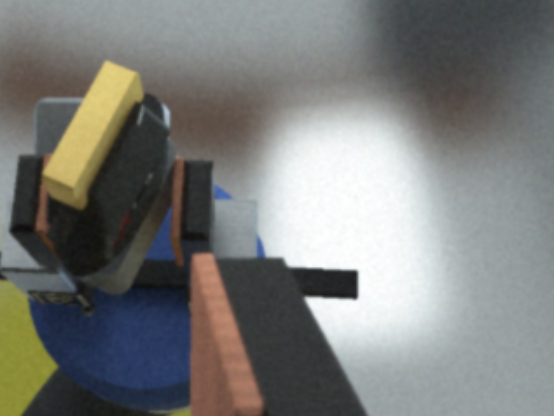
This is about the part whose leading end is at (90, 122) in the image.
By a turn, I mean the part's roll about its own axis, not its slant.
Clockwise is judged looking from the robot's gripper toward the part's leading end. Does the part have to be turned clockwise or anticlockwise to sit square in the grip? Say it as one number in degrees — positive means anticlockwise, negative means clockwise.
-22
